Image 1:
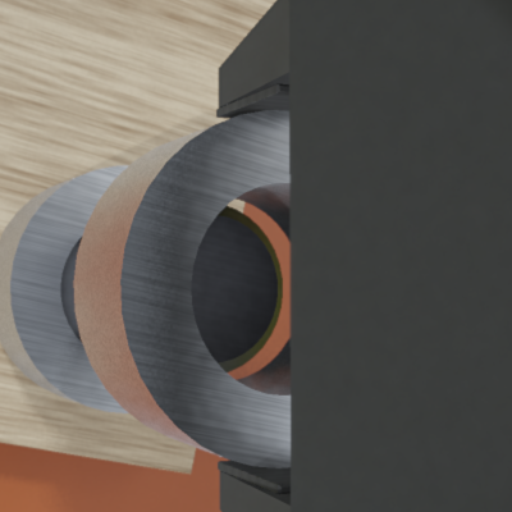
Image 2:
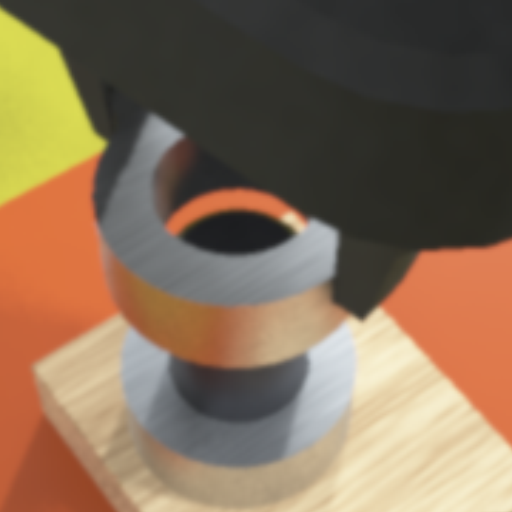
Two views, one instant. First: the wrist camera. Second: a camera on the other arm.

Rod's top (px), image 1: [213, 289]
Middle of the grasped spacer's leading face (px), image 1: [221, 289]
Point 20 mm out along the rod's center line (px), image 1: [290, 288]
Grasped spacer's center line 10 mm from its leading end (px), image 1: [258, 289]
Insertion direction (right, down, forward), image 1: [-0.35, 0.00, 0.94]
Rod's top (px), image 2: [237, 261]
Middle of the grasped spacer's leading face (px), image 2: [237, 252]
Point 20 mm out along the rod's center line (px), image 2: [236, 183]
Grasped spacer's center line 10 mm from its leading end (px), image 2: [236, 214]
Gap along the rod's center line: 2.4 mm
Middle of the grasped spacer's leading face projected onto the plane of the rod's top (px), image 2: [237, 261]
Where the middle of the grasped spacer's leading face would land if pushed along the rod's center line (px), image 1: [213, 289]

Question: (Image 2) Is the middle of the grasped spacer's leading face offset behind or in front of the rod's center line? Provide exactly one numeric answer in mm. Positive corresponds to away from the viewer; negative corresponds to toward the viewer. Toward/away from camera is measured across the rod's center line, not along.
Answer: 0.0
